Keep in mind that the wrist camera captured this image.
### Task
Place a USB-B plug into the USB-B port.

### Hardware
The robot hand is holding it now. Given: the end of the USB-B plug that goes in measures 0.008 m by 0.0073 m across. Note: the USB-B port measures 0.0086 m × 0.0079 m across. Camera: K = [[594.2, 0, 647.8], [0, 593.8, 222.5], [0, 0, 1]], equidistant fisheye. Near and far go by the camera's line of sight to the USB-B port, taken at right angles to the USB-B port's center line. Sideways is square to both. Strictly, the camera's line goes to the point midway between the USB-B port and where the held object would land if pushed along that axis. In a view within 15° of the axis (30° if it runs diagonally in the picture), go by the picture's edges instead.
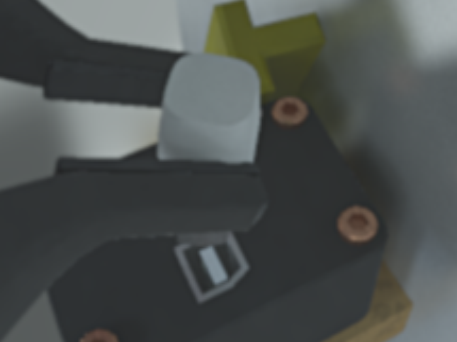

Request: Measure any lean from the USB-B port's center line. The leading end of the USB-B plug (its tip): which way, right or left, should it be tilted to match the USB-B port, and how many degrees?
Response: Right, 5°

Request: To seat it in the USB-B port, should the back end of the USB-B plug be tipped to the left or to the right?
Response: left

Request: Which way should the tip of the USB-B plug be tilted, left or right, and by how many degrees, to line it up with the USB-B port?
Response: Right, 5 degrees

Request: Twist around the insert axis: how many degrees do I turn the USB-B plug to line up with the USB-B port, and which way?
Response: 32°, counterclockwise

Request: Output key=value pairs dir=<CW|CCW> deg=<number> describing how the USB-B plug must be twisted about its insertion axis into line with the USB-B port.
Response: dir=CCW deg=32

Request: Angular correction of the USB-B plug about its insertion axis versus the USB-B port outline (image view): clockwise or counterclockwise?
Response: counterclockwise

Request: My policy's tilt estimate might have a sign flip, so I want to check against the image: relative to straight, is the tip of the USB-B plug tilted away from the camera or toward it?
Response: The tip is tilted away from the camera.

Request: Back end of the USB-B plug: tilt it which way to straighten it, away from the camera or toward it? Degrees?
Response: Away from the camera, 7°

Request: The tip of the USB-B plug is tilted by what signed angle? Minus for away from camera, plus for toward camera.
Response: -7°
